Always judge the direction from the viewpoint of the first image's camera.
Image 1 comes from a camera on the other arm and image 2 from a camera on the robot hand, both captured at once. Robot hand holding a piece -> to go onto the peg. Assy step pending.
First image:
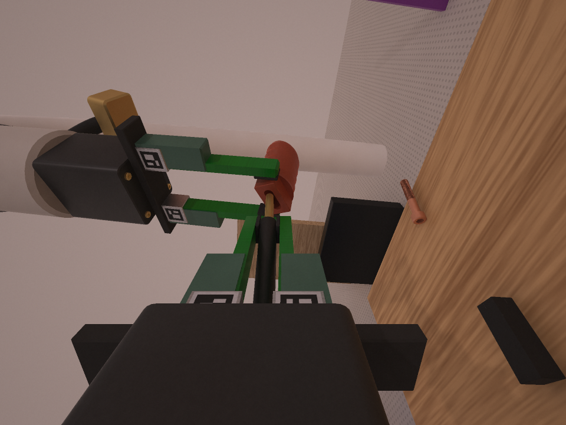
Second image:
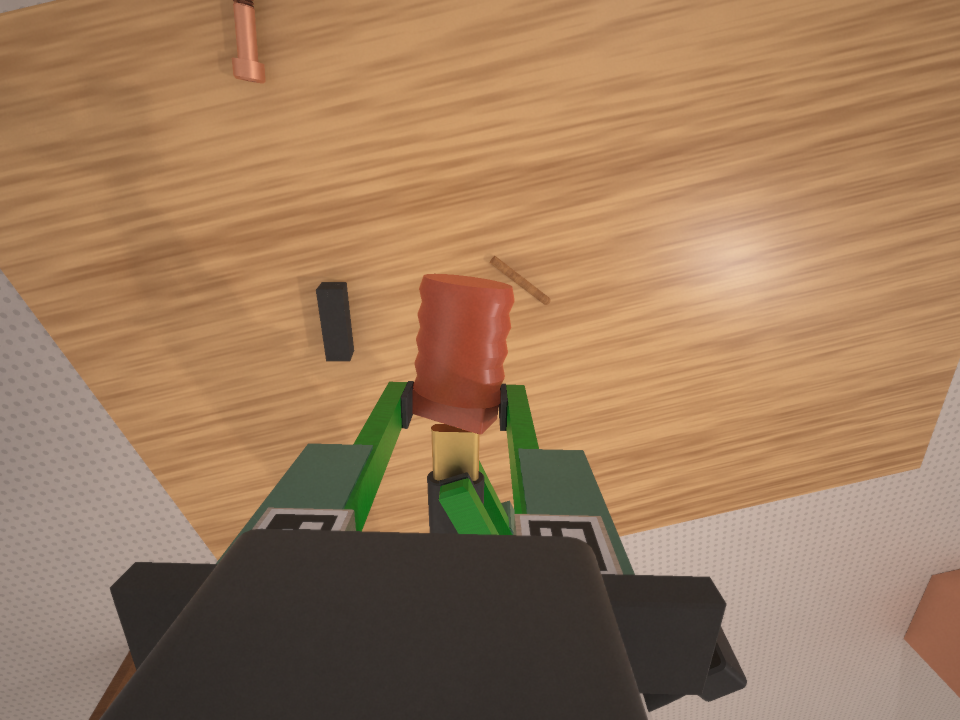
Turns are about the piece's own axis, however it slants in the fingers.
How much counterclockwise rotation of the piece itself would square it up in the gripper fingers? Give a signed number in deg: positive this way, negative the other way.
-23
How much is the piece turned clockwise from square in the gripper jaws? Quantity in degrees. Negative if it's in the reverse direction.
-23
